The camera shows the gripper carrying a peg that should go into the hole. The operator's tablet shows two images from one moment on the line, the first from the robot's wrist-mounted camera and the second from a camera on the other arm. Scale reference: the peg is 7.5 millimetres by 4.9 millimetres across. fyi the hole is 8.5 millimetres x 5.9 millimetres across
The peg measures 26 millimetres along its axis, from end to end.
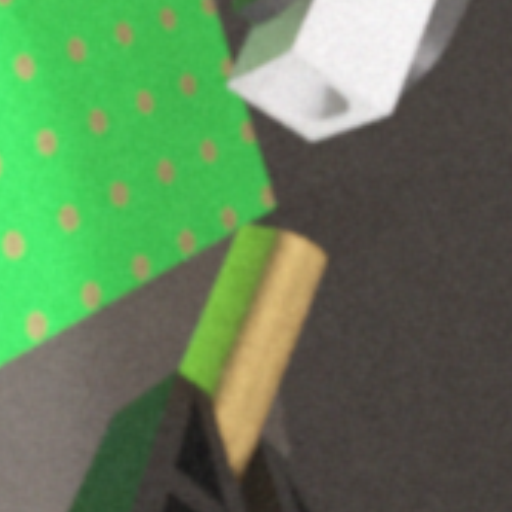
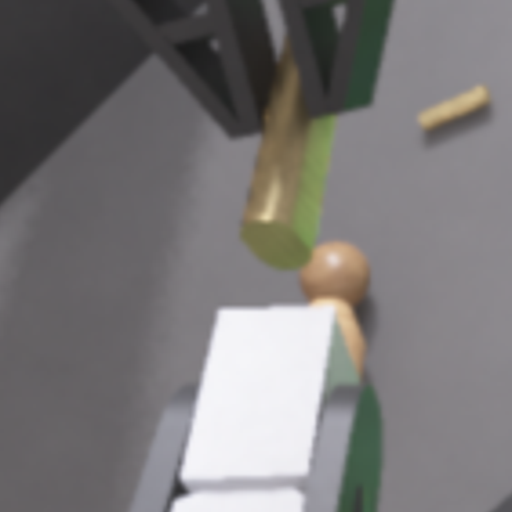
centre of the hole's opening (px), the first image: (303, 98)
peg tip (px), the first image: (282, 243)
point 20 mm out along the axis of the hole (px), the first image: (205, 325)
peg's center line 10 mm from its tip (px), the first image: (232, 365)
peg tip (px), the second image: (276, 245)
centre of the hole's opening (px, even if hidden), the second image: (293, 347)
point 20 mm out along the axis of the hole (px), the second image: (327, 159)
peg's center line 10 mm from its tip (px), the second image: (293, 161)
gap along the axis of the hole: 1.11 cm
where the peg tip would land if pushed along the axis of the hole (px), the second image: (253, 355)
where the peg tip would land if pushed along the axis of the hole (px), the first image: (332, 123)
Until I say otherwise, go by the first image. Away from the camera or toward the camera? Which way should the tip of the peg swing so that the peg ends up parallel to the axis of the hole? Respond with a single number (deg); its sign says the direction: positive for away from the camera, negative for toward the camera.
3
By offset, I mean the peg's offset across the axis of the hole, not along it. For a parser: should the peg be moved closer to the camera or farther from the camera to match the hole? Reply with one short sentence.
It should be moved closer to the camera.
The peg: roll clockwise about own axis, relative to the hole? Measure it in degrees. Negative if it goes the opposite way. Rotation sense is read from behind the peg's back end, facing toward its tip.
19
